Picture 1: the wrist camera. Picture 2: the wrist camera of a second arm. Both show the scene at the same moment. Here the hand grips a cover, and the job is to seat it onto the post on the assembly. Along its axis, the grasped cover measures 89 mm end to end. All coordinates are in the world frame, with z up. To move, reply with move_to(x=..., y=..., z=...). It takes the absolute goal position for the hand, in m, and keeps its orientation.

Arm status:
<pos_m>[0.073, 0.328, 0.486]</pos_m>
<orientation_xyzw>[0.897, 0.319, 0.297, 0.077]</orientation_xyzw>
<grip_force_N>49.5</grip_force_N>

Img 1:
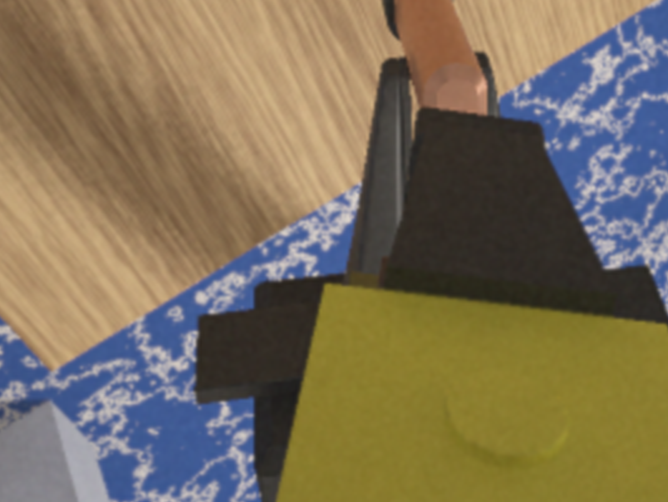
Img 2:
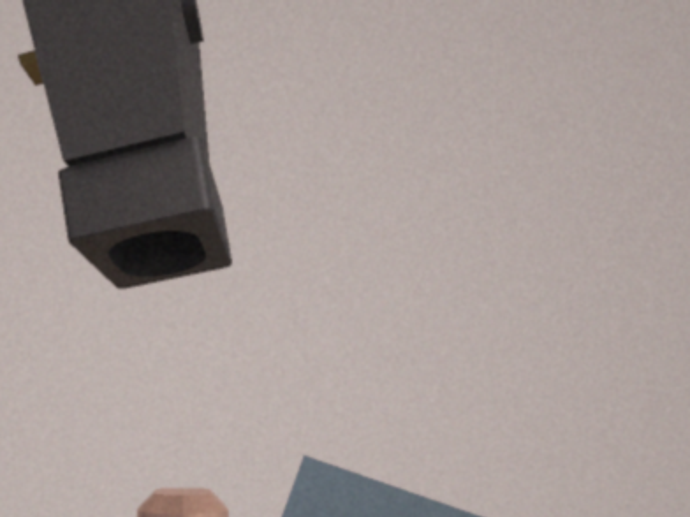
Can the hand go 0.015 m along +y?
move_to(x=0.073, y=0.343, z=0.486)
